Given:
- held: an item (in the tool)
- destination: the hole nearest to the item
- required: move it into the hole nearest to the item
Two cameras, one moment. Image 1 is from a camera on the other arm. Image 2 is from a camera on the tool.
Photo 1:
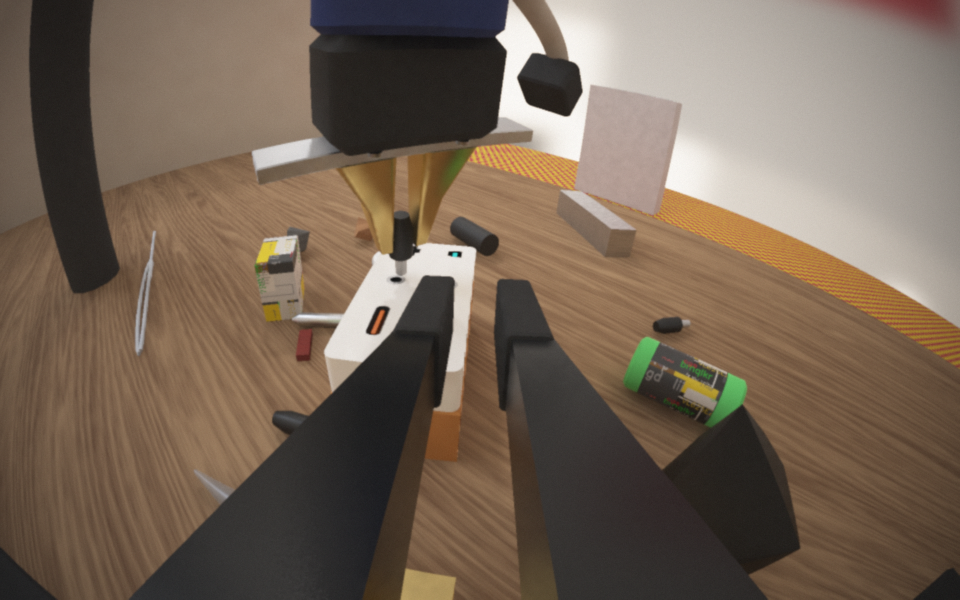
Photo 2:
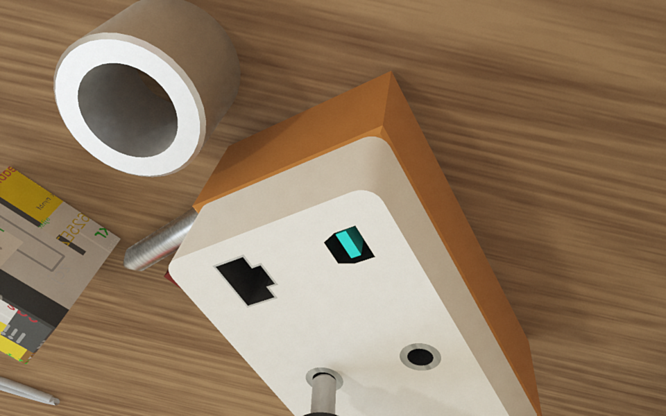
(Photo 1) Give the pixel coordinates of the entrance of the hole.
[395, 279]

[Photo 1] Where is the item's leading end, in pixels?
[401, 273]

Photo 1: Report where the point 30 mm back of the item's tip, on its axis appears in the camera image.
[400, 217]

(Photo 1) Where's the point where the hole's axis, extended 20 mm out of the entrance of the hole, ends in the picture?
[395, 240]

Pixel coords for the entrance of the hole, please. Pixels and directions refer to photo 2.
[324, 379]

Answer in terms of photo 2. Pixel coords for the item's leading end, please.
[324, 378]

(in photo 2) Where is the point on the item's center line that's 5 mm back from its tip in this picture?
[323, 398]

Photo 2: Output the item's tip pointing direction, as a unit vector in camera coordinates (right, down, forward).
[0.03, -0.68, 0.73]

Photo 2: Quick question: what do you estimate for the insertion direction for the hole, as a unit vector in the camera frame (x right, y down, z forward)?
[0.14, -0.58, 0.80]

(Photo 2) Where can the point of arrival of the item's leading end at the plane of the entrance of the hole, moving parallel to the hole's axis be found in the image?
[325, 371]

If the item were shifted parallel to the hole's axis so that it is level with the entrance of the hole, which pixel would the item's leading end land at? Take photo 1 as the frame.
[401, 277]

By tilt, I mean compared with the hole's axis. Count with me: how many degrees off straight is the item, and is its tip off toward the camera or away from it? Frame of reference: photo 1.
10 degrees, away from the camera.

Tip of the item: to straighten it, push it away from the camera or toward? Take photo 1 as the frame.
Toward

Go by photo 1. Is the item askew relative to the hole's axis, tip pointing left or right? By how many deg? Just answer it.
0°

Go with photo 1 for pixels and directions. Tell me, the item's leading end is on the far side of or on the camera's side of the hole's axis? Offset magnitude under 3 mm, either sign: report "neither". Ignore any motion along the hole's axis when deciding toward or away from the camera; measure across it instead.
neither
